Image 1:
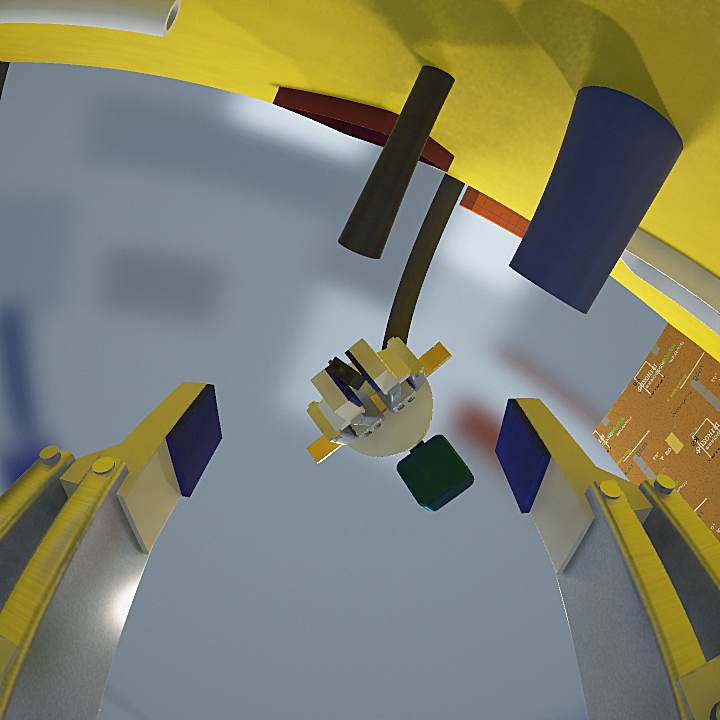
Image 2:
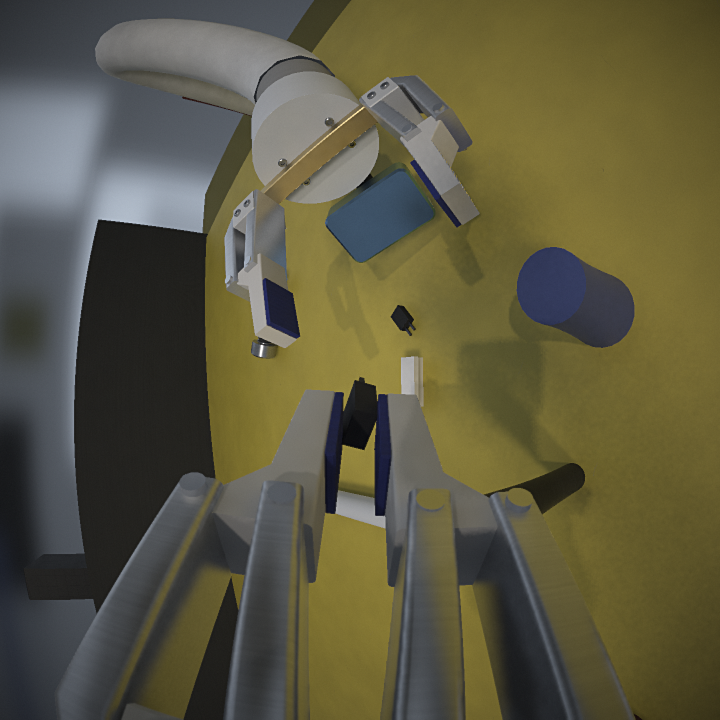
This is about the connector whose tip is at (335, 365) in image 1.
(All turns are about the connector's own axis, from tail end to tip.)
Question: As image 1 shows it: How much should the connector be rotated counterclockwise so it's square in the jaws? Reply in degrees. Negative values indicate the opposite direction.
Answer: -16
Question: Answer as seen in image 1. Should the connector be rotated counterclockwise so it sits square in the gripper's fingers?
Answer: no
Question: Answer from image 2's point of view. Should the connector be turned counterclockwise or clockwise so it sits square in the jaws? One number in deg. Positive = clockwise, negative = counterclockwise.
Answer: -16
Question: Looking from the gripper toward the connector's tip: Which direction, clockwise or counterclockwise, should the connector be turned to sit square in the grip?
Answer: counterclockwise
